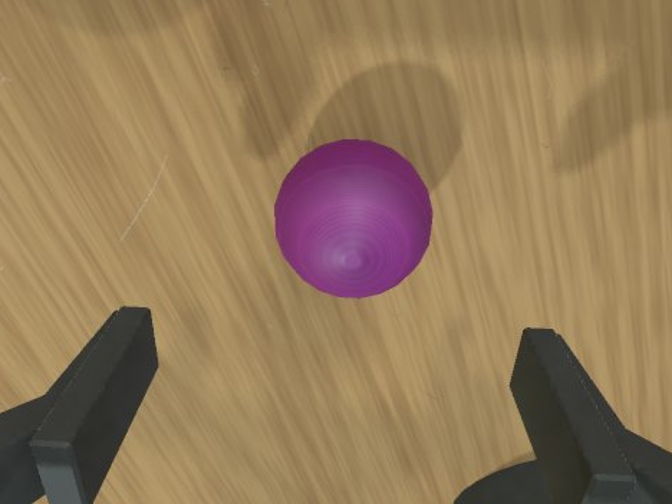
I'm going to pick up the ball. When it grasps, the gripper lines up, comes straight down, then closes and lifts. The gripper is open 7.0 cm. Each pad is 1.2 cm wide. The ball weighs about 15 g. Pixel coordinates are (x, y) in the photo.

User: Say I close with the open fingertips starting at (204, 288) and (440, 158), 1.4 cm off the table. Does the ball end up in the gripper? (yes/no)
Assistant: yes
